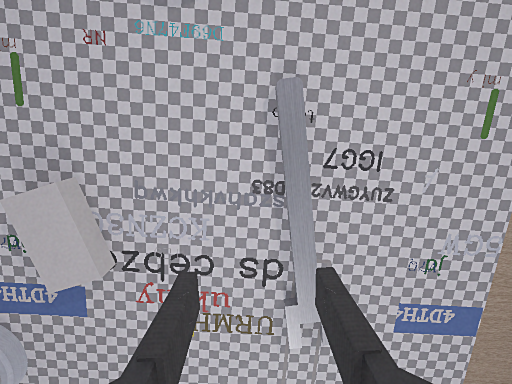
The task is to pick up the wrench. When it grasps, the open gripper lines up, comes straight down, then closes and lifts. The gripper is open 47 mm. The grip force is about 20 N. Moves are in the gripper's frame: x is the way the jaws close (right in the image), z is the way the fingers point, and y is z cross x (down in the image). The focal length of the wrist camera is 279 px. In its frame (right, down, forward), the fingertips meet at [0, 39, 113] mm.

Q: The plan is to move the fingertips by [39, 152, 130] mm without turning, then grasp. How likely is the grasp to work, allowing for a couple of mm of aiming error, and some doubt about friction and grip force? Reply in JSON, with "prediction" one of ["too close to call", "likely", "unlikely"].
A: {"prediction": "unlikely"}

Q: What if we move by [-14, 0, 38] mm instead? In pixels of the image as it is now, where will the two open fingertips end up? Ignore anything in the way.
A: [186, 251] and [273, 248]

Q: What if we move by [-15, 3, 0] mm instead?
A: [161, 299] and [277, 295]

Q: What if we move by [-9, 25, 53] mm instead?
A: [203, 278] and [280, 276]
